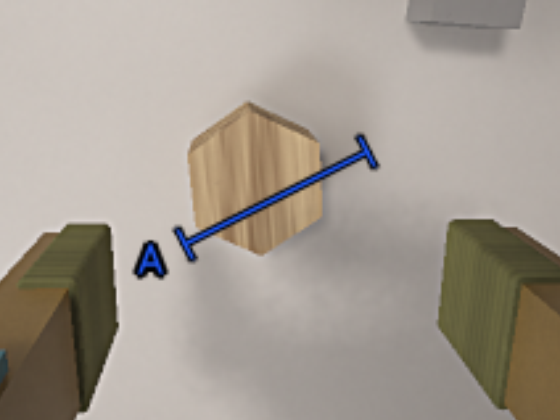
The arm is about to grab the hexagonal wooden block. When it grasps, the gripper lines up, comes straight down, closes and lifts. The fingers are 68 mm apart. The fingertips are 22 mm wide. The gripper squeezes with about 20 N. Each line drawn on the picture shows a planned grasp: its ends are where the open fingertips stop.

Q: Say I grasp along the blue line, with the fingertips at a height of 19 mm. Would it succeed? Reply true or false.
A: true
